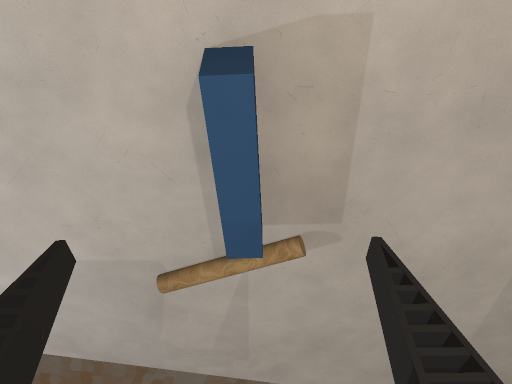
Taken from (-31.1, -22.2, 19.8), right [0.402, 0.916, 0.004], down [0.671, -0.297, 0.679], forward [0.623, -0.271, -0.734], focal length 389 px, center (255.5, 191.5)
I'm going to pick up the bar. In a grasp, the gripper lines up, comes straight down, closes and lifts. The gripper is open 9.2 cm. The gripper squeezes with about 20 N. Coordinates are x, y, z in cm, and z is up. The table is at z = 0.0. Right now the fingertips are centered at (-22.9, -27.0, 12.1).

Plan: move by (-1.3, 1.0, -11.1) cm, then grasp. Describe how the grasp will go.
It's held firmly, and lifts cleanly.

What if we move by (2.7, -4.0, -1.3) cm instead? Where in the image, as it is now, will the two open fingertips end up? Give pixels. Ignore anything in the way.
(49, 288) and (276, 286)
